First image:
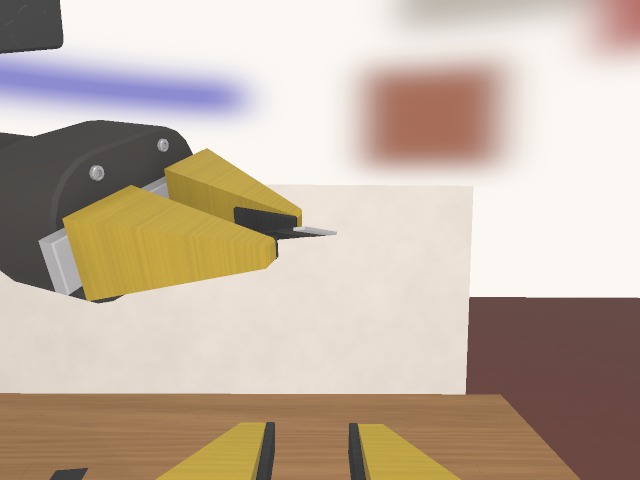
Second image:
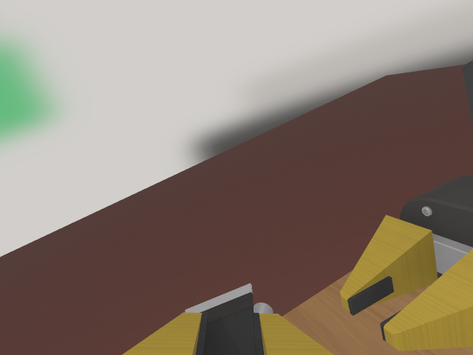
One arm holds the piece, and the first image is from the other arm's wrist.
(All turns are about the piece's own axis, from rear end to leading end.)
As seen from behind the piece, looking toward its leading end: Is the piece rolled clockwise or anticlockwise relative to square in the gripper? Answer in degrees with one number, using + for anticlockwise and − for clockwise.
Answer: 29.0
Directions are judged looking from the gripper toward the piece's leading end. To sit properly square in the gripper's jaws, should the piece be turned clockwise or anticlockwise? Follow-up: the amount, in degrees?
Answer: 29.0° clockwise
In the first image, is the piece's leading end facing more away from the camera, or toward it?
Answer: Toward
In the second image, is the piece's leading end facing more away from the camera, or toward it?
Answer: Away
